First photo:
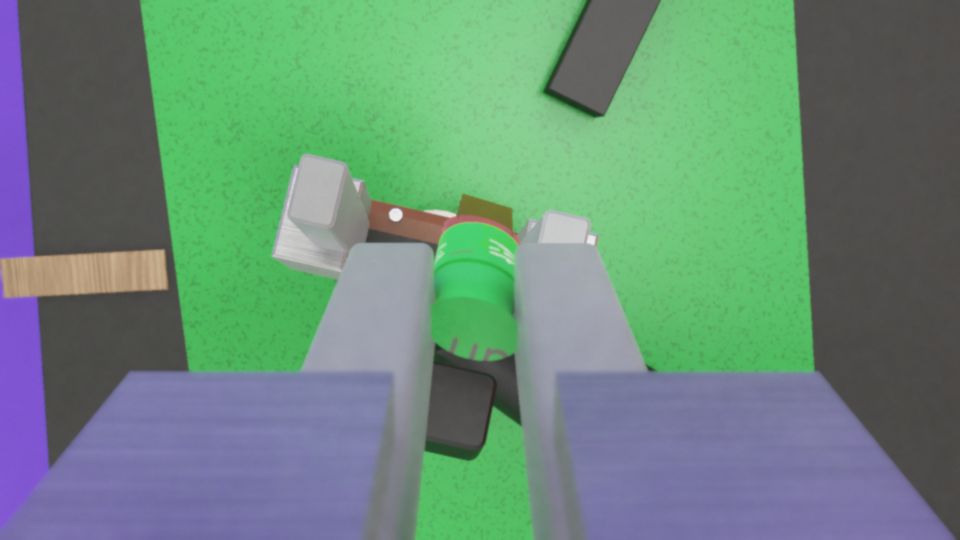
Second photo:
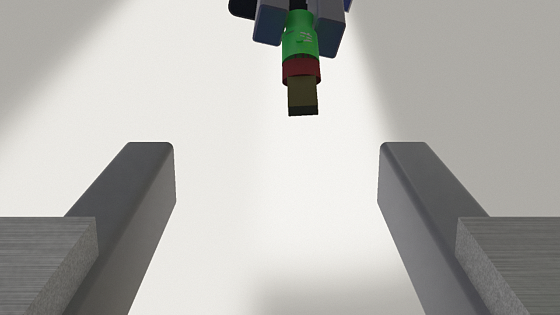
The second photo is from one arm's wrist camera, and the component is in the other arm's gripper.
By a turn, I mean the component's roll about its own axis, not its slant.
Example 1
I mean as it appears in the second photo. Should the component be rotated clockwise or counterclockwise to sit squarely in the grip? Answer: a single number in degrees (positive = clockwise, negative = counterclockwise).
17
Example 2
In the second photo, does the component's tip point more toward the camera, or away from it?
Toward
